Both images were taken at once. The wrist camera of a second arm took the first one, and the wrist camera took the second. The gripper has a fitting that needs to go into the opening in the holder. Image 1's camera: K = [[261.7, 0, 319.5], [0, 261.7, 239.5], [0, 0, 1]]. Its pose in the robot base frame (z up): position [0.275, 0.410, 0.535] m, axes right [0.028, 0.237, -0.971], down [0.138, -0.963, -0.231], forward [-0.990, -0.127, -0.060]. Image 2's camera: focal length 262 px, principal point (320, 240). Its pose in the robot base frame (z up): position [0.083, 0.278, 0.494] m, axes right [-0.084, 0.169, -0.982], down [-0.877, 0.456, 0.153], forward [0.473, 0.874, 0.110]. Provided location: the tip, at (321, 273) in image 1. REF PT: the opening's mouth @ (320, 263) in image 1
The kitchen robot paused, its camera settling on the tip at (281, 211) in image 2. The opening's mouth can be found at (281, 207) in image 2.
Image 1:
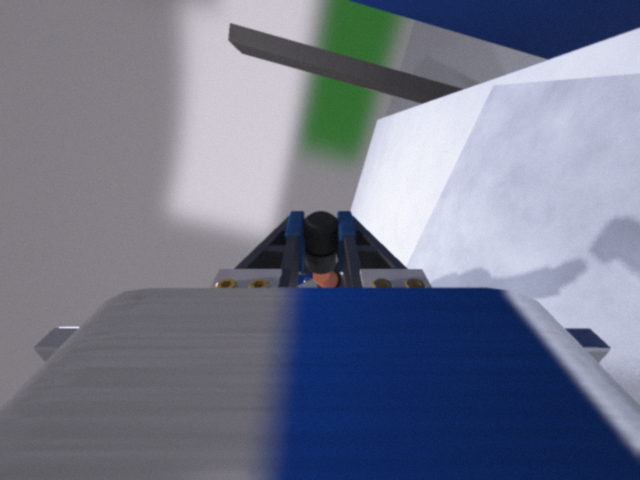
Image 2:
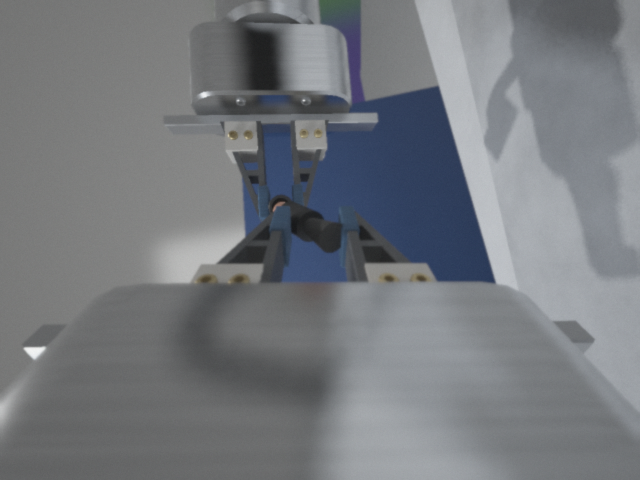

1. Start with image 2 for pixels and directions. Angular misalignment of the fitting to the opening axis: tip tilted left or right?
left
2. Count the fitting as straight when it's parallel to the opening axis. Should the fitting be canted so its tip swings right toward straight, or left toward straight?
Right
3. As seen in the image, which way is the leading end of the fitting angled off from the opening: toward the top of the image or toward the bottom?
top
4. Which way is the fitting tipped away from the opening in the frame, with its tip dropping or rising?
rising
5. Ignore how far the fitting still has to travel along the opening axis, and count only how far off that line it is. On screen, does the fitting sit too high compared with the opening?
No
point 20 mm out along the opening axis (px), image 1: (321, 292)
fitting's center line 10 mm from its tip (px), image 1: (329, 281)
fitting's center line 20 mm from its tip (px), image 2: (301, 221)
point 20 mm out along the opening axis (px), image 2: (280, 205)
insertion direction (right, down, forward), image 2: [-0.12, -0.08, 0.99]
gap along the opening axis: 9.3 mm
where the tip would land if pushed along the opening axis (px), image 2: (281, 211)
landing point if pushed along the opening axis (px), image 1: (321, 259)
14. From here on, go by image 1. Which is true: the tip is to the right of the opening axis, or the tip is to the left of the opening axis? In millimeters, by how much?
0.2 mm right
